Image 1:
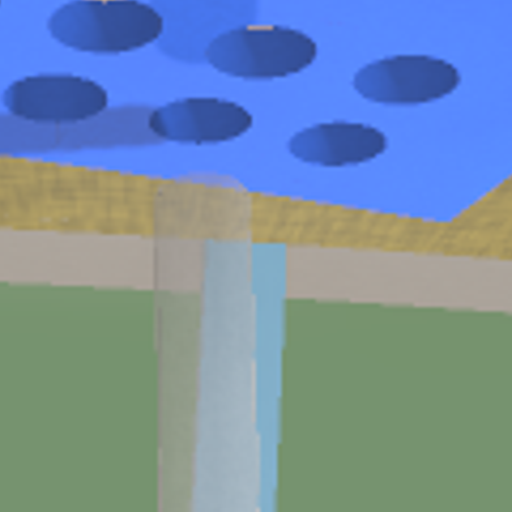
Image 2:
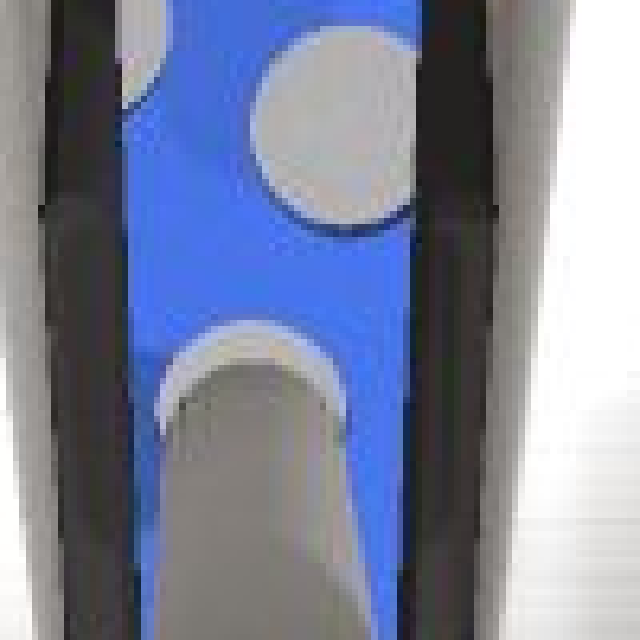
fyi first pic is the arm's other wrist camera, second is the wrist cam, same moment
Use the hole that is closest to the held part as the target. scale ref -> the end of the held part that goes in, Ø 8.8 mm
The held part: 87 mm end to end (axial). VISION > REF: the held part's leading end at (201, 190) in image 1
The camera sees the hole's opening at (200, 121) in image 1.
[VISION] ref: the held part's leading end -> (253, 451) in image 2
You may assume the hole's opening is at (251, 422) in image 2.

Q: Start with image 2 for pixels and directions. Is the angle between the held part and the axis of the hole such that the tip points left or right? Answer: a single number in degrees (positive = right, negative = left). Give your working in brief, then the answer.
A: Tip at (253, 451)
30 mm back along its center line: (259, 579)
If it were straight, that would be at (257, 579)
The difference has a component of 1.4 px right
At about 23.84 px/mm, that's 1.4 / 23.84 = 0.1 mm
Its rear end leans asin(0.1 / 30) = 0° that way
=> 0
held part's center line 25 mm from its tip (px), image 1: (207, 448)
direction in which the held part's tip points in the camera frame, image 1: [-0.01, -0.97, 0.24]
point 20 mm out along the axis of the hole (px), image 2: (254, 497)
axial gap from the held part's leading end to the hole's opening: 7.1 mm
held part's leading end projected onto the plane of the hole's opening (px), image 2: (252, 426)
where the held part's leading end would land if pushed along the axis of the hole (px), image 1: (200, 122)
